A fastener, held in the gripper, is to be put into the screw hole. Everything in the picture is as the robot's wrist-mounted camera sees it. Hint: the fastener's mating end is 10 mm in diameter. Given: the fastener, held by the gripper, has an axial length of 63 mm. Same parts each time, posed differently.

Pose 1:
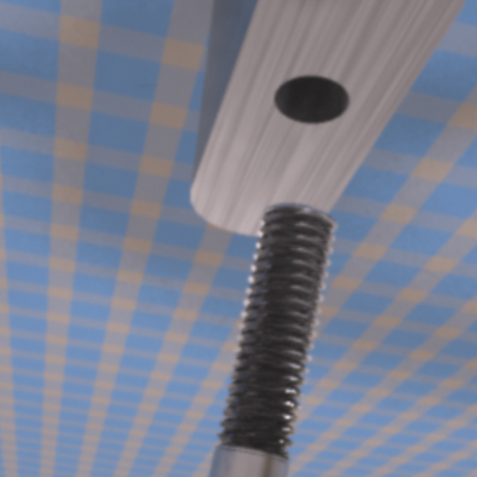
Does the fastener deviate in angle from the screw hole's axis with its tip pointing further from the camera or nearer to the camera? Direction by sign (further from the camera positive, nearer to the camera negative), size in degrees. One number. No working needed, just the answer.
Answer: -9

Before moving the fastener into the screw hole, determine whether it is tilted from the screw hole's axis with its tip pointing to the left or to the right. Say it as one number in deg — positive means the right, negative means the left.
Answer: +6

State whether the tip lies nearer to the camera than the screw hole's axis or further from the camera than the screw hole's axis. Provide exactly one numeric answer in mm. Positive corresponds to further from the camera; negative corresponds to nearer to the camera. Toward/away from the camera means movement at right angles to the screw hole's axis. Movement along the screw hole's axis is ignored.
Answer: -4.4

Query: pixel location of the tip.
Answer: (300, 217)

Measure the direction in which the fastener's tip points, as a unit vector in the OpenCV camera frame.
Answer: [0.20, -0.97, 0.10]

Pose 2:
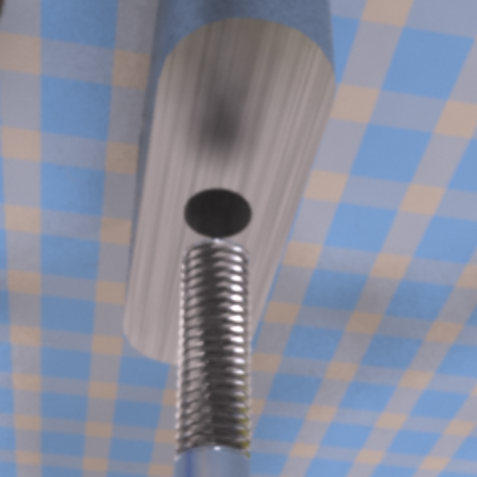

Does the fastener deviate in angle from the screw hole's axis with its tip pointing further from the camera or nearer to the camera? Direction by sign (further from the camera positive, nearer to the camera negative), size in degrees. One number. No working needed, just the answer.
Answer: -8

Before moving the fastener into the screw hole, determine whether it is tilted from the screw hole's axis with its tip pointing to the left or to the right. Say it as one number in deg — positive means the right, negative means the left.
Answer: 0

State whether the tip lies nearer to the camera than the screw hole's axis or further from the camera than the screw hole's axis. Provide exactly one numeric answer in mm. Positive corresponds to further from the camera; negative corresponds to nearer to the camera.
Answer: -4.1

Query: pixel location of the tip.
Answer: (216, 257)

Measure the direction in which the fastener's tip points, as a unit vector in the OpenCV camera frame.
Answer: [0.01, -0.92, 0.39]

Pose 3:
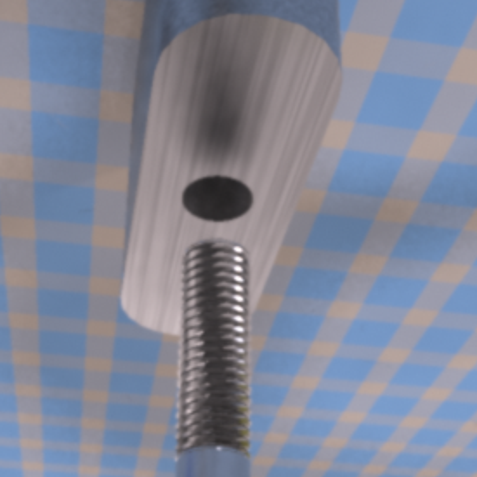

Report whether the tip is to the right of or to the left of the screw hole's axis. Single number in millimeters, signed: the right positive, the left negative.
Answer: 0.0

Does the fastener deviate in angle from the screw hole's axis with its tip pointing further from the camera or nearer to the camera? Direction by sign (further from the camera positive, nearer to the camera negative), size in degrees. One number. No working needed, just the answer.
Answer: 0

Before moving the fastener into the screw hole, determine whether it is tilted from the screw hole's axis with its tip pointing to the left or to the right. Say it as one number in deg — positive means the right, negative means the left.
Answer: 0

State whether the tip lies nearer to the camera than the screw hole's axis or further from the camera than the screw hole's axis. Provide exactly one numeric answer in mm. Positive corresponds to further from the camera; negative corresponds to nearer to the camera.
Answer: 0.0

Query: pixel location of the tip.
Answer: (216, 257)

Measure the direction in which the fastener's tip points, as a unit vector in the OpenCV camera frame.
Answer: [0.01, -0.92, 0.39]

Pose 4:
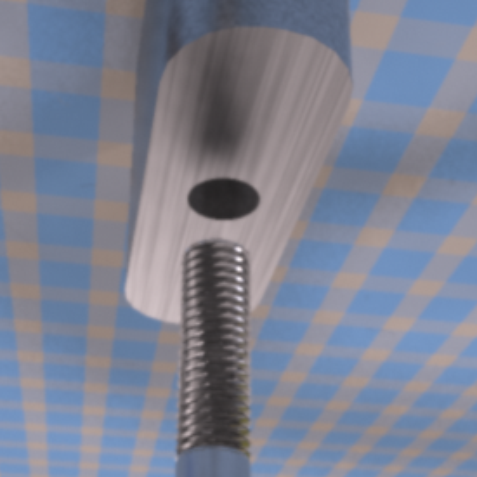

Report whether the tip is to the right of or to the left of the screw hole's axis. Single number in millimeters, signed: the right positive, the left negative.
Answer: -0.9

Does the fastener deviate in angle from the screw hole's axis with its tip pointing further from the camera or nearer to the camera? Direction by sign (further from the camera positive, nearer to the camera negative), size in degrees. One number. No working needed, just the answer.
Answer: +4

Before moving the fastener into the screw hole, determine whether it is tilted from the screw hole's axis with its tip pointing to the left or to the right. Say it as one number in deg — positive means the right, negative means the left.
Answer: 0

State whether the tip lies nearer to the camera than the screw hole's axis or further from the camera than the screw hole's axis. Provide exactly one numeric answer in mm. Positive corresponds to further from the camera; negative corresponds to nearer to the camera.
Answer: +1.1

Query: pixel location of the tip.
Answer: (216, 257)

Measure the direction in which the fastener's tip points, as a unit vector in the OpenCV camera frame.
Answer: [0.01, -0.92, 0.39]

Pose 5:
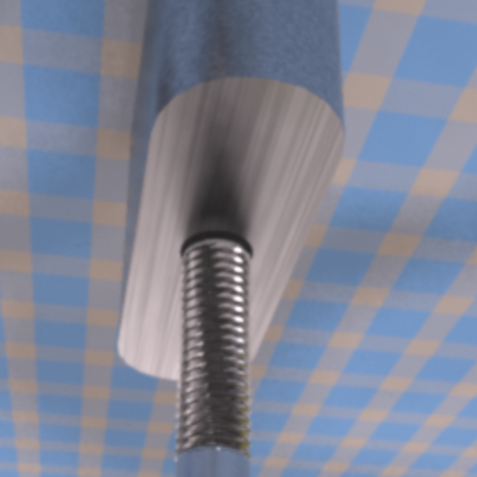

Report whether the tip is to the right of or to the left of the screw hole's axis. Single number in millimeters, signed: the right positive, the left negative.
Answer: 0.0

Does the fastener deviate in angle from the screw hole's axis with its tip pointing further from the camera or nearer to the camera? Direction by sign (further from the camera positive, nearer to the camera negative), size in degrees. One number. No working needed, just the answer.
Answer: 0

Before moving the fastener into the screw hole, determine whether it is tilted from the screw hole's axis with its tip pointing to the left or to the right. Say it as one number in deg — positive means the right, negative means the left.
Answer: 0

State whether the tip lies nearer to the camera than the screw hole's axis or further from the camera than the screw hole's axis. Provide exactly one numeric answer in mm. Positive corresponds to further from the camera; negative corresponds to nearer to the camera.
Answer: 0.0

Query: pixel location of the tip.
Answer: (216, 258)

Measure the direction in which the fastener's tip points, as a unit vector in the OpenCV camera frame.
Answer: [0.01, -0.92, 0.40]

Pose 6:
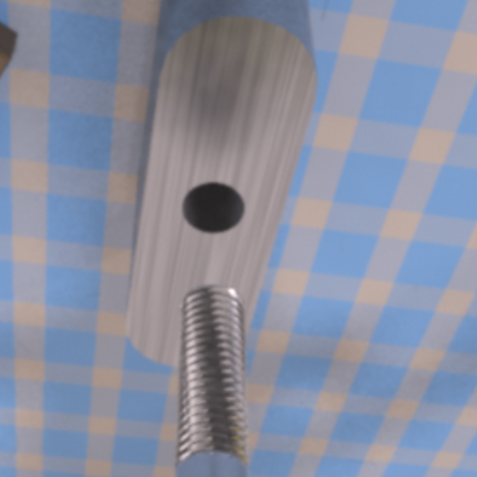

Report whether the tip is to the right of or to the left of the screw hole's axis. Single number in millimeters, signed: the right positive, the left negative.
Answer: 0.0

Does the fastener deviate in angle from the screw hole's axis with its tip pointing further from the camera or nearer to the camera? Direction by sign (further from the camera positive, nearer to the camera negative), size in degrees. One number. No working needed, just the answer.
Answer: 0

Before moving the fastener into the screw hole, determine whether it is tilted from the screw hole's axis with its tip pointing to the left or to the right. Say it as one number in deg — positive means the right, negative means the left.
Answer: 0

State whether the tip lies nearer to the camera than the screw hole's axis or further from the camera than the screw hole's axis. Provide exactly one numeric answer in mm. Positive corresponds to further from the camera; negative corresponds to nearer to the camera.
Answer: -0.2

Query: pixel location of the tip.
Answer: (212, 306)

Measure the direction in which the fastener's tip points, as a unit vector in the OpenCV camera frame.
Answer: [0.00, -0.80, 0.60]

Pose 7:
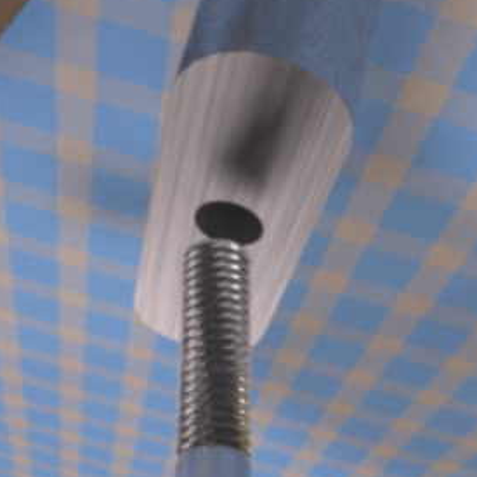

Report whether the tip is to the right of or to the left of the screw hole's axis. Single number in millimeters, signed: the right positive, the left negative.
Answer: -0.5

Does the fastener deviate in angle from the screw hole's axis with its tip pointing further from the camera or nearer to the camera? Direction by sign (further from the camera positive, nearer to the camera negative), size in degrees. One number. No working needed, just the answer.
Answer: +2

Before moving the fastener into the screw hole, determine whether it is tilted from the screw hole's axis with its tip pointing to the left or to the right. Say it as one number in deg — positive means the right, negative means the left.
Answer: -12

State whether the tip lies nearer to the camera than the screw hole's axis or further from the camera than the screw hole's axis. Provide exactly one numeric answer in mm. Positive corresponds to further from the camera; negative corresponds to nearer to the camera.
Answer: -2.2

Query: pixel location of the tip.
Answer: (216, 257)

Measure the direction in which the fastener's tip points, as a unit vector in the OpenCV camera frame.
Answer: [0.01, -0.92, 0.39]

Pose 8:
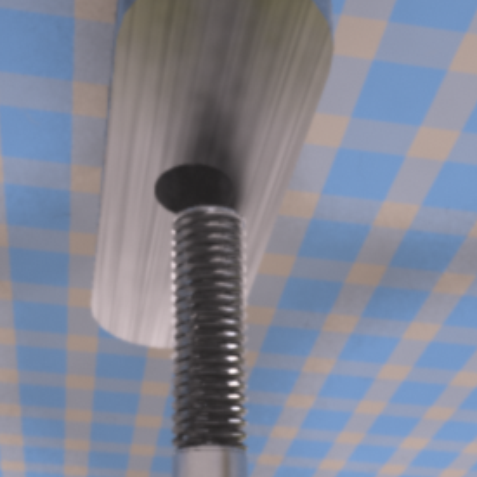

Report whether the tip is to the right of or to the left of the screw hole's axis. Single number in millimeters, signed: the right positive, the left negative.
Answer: +2.0

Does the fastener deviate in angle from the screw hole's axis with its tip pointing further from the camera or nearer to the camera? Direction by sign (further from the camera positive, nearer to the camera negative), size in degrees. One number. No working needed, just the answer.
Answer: -14

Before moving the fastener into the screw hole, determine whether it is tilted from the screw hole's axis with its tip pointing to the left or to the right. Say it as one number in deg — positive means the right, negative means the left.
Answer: -1

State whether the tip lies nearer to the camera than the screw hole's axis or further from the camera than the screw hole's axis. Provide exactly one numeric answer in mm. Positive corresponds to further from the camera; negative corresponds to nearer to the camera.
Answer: +3.3

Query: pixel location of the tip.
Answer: (208, 220)

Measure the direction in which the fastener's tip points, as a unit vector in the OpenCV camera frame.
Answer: [0.00, -0.98, 0.18]
